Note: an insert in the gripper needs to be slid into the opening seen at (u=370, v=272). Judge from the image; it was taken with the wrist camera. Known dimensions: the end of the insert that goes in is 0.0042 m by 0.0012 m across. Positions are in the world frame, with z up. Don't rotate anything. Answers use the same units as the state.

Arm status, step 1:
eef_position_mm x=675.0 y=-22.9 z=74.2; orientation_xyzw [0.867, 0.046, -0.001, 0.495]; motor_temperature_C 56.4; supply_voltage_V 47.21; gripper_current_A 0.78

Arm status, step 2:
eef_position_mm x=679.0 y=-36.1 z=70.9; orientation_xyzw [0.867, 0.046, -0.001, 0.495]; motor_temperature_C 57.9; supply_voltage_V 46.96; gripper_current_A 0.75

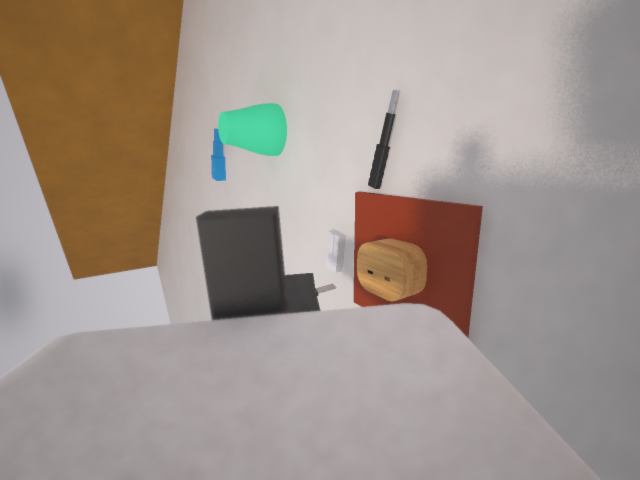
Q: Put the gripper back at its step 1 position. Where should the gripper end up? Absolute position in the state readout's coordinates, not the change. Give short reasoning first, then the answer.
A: Now at x=679.0 y=-36.1 z=70.9
Move by x=-4.0 y=13.2 z=3.3
x: 679.0 - 4.0 = 675.0
y: -36.1 + 13.2 = -22.9
z: 70.9 + 3.3 = 74.2
So: x=675.0 y=-22.9 z=74.2

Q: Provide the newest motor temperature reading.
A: 57.9 C
